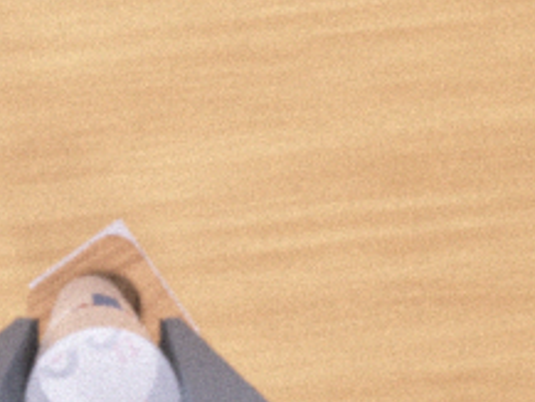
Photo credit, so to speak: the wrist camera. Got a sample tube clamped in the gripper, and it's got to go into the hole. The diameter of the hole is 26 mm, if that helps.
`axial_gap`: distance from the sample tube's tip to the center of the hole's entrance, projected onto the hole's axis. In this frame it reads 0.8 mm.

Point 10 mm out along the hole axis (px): [105, 313]
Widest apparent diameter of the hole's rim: 74 px
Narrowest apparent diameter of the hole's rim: 73 px
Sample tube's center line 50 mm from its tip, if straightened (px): [83, 335]
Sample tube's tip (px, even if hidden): [90, 311]
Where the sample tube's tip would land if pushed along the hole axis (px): [90, 311]
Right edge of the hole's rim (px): [142, 309]
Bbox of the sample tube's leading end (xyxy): [58, 279, 121, 342]
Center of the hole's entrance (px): [105, 309]
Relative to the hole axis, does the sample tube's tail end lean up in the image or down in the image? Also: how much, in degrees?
0°
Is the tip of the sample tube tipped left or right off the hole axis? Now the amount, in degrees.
Left, 3°
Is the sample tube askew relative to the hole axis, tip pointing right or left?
Left
